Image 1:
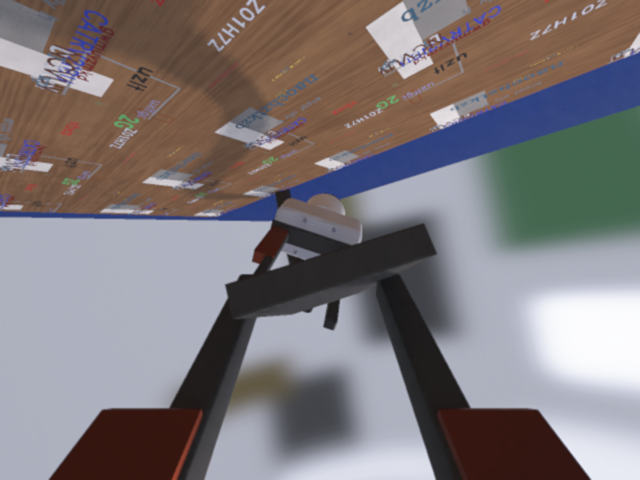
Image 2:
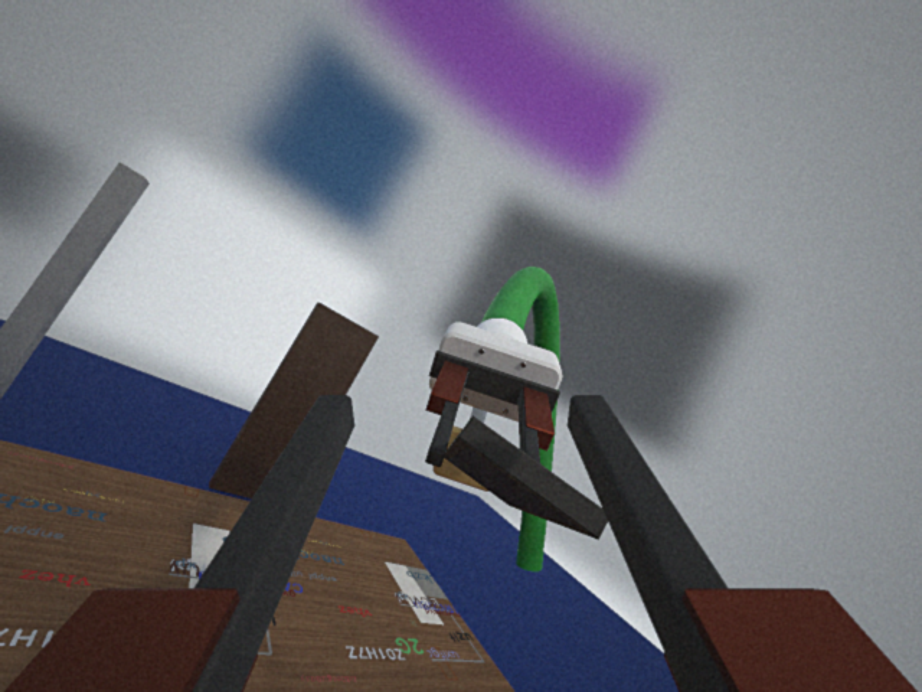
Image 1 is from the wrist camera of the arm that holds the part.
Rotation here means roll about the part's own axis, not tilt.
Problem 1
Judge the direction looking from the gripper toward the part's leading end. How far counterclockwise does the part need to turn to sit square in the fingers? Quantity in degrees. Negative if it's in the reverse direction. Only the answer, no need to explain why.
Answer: -17
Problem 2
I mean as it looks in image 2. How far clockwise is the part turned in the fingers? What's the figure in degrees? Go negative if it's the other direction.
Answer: 17
